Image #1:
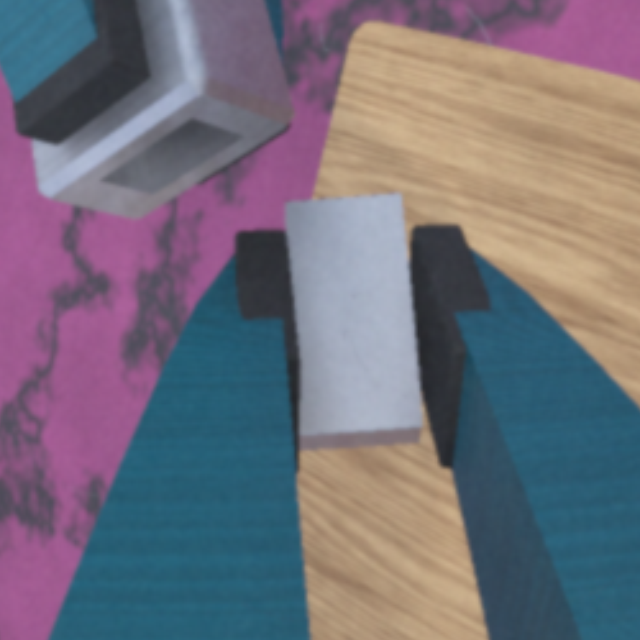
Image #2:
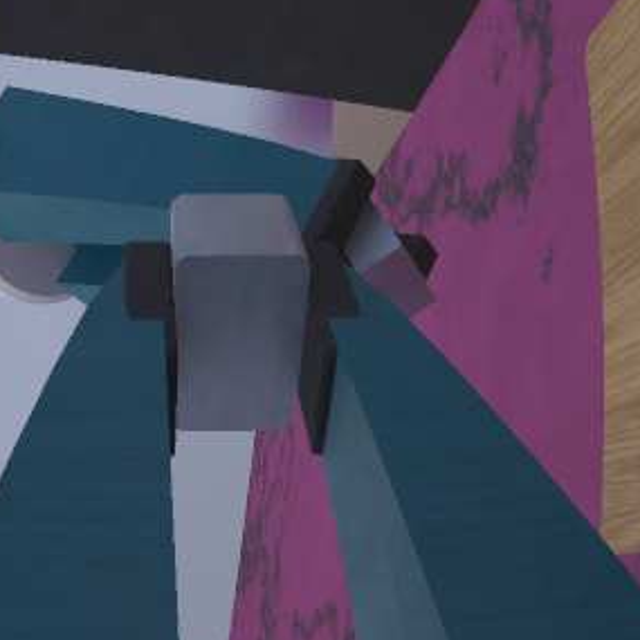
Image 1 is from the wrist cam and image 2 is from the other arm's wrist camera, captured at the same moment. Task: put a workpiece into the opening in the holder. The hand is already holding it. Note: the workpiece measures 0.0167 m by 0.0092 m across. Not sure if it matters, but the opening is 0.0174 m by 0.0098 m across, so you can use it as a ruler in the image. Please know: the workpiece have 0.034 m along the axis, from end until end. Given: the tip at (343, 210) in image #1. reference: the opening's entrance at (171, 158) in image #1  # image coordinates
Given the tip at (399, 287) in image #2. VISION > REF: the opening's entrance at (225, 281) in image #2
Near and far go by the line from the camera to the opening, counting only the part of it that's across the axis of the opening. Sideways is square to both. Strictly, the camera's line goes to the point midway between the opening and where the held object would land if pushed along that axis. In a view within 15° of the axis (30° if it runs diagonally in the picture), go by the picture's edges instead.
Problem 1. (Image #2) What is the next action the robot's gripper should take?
Tilt the workpiece's rear end 6 deg right and 9 deg away from the camera, pivoting on its tip. Turn it 36 deg counterclockwise, as seen from its rear end. Shift the workpiece 29 mm left and 14 mm toward the camera. Then push it straight in.

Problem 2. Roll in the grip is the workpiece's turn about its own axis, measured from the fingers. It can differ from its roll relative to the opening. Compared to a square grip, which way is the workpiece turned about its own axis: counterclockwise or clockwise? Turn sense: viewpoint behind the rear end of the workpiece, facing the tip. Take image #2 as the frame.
counterclockwise
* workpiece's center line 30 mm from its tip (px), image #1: (357, 408)
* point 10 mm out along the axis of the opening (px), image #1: (185, 229)
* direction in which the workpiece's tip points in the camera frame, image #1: [-0.02, -0.88, 0.47]
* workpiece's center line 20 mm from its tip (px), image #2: (360, 226)
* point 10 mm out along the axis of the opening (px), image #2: (220, 253)
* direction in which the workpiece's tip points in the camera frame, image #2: [0.16, 0.52, -0.84]
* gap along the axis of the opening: 3 mm
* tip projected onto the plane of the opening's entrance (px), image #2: (403, 296)
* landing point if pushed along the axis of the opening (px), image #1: (338, 193)

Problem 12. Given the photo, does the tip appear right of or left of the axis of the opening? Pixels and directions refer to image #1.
right

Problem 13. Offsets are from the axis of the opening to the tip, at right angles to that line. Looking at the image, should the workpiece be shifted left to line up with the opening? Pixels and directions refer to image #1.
Yes
